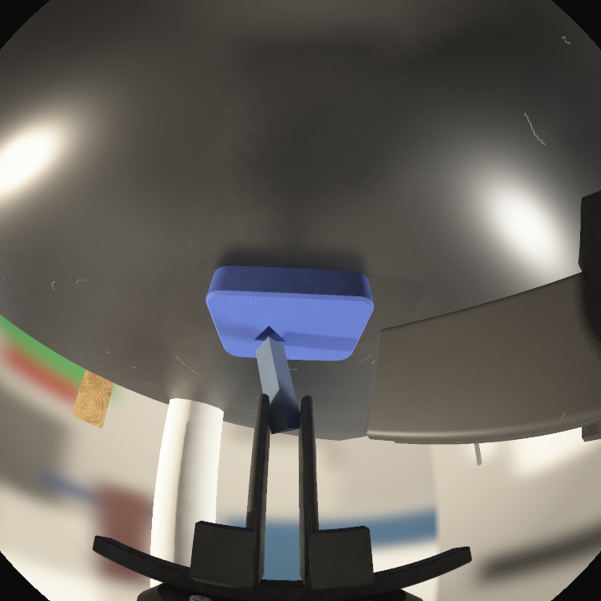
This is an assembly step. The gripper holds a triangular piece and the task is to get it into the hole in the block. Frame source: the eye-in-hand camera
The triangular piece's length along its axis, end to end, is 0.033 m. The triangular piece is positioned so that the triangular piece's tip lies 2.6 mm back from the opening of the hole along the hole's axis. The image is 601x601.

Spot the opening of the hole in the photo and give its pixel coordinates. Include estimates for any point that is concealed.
(269, 336)
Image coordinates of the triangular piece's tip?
(269, 344)
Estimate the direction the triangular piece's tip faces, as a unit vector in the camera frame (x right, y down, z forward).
[-0.23, -0.79, 0.57]
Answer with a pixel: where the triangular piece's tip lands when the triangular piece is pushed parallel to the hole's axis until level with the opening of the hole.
(269, 338)
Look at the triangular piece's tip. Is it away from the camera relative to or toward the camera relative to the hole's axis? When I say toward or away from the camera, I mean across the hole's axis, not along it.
away
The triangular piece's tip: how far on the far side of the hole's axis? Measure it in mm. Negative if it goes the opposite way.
2.0
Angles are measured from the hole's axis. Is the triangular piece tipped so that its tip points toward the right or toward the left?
Its tip points toward the left.
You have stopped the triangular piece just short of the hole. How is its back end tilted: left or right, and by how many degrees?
Right, 14.2°
